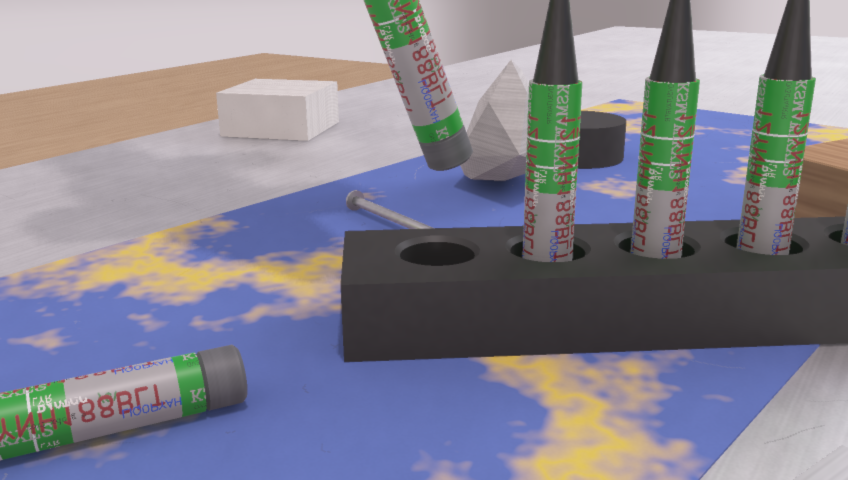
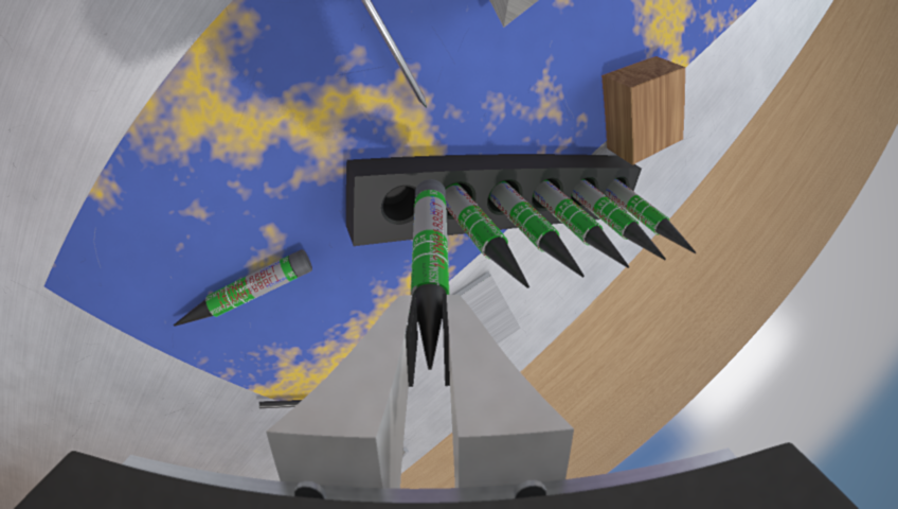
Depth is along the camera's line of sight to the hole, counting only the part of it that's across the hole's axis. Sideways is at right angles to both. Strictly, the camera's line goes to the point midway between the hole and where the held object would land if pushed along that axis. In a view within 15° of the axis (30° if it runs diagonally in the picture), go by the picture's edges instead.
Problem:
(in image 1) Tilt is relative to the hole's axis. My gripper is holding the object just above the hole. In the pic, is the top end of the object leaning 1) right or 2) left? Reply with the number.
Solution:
2
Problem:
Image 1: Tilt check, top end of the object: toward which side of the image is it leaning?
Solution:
Left
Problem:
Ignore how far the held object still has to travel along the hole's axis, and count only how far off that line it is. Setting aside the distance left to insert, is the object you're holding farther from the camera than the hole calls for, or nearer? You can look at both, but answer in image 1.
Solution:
Farther
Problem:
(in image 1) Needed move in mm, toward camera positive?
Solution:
20.6 mm
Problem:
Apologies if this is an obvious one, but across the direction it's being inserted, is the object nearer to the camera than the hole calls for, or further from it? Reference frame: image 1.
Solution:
further
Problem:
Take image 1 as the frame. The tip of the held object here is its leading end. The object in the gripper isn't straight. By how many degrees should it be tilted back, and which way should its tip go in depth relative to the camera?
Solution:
9°, tip toward the camera
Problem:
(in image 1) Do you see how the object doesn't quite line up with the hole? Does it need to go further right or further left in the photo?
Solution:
It needs to go further left.
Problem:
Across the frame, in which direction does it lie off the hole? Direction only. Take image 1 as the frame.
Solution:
right
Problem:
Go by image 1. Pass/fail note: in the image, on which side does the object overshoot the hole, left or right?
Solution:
Right
